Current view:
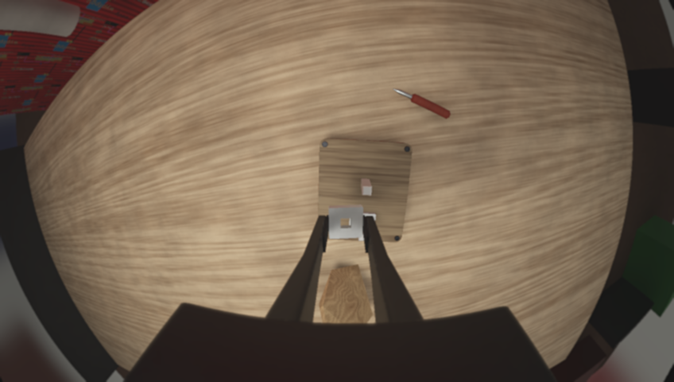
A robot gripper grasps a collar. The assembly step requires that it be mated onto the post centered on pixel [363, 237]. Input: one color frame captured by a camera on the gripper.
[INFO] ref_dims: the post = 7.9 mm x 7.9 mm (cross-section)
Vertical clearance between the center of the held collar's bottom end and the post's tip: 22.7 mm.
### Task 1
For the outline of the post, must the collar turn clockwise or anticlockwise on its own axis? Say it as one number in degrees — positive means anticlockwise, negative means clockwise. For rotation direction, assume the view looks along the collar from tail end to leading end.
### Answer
-3
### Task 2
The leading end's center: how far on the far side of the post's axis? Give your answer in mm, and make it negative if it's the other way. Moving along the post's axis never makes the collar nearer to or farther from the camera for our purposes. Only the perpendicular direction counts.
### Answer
-27
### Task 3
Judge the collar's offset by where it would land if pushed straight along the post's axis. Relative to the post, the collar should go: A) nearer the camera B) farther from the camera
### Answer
B
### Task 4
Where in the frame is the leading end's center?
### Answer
(345, 220)
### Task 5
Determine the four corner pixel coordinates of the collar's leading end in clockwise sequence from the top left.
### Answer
(328, 205), (362, 204), (361, 234), (329, 235)
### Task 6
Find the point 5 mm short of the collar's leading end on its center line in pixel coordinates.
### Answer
(345, 223)
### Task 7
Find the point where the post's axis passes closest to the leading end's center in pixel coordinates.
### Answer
(364, 249)
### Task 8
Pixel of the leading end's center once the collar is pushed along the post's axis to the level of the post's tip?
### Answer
(345, 211)
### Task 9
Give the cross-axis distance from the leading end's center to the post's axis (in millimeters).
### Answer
31 mm
